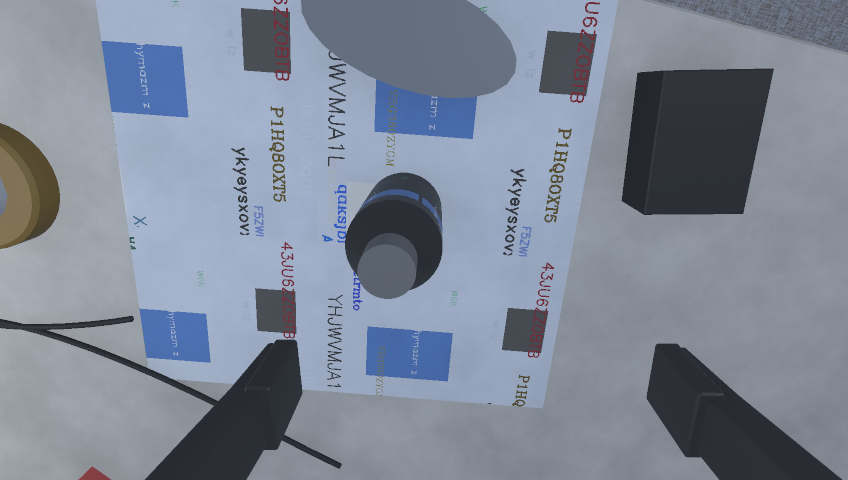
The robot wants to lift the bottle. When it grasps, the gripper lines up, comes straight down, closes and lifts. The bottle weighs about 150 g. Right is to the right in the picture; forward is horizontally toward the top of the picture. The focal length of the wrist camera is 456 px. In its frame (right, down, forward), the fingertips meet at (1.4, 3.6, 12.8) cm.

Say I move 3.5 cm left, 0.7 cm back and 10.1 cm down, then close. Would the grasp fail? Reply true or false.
false

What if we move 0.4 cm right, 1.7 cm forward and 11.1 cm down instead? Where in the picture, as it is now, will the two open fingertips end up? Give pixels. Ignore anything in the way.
(368, 210) and (564, 210)

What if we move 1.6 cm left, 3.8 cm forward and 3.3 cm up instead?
(152, 293) and (675, 297)

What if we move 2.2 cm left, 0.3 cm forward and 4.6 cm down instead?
(277, 288) and (538, 290)

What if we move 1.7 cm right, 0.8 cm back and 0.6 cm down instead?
(365, 377) and (696, 382)

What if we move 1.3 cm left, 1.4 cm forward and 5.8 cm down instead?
(305, 251) and (555, 252)

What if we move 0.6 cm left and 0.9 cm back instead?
(284, 394) and (624, 399)

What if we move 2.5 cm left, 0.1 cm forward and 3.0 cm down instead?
(252, 313) and (536, 316)
